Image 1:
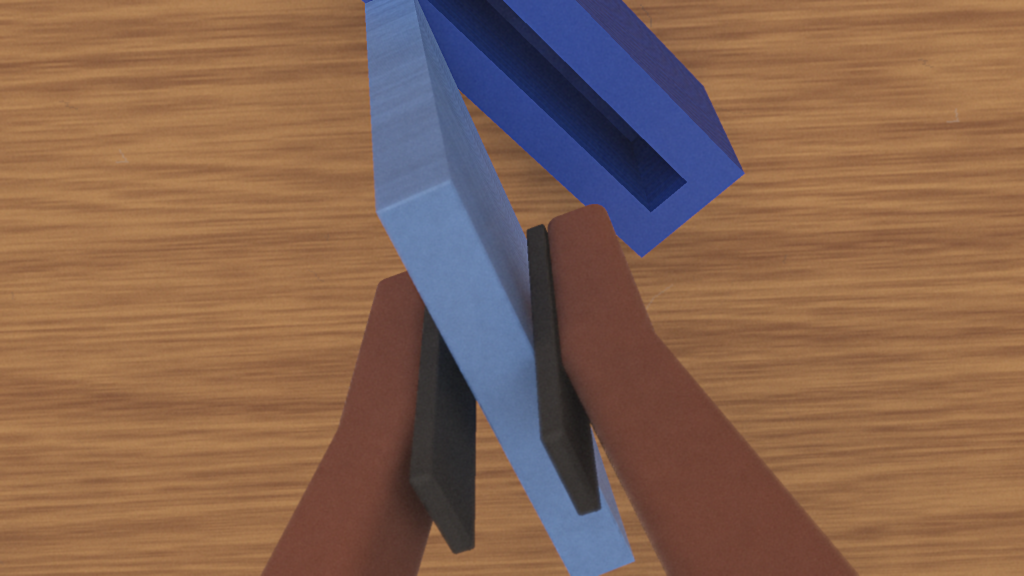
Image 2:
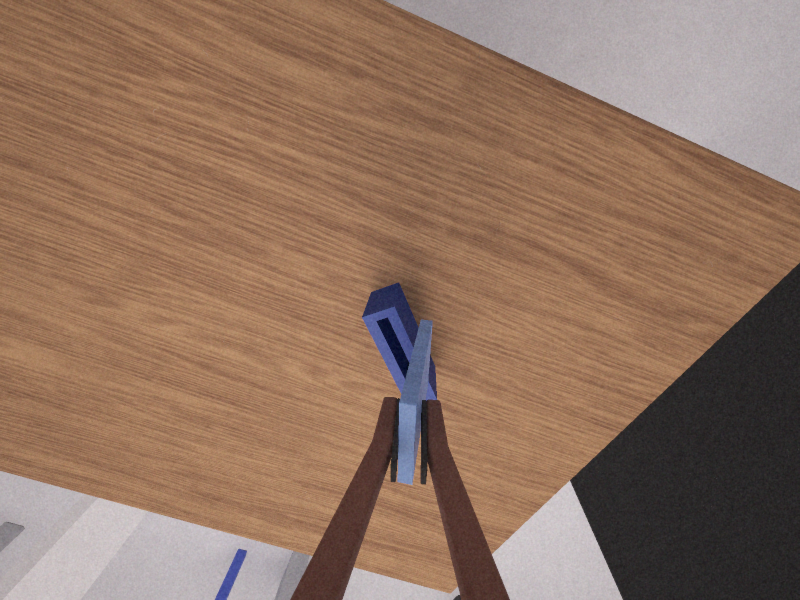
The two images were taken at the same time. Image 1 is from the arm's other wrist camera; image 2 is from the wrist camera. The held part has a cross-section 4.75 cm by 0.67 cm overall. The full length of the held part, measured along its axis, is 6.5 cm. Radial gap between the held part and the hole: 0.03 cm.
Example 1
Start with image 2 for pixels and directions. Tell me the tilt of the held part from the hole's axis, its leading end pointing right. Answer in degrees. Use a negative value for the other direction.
7
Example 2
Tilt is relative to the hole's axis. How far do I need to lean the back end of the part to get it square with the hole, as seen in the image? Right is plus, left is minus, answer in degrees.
7°
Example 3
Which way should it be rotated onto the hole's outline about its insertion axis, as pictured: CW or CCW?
CCW
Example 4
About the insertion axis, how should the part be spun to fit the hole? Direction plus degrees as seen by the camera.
CCW 23°
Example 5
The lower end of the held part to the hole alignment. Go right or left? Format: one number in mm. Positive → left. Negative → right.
16.4
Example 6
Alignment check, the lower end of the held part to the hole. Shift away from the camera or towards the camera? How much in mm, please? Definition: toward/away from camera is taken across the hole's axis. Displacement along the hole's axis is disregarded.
1.0 mm away
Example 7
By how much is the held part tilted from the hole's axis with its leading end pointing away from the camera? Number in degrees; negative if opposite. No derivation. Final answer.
0
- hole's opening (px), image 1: [560, 92]
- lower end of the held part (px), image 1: [457, 143]
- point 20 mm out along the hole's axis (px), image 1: [570, 151]
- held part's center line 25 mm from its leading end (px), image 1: [475, 218]
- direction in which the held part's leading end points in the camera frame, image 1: [-0.13, -0.49, 0.86]
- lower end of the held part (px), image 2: [424, 354]
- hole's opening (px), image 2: [397, 351]
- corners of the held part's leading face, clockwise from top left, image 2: [420, 319], [432, 320], [427, 385], [417, 384]
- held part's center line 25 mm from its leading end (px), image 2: [419, 382]
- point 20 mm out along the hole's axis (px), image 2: [394, 372]
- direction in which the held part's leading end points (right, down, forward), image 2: [0.19, -0.44, 0.88]
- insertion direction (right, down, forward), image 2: [0.08, -0.45, 0.89]
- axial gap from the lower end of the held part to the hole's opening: 2.4 mm
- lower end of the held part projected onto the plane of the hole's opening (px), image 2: [424, 352]
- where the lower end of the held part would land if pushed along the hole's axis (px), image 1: [458, 136]
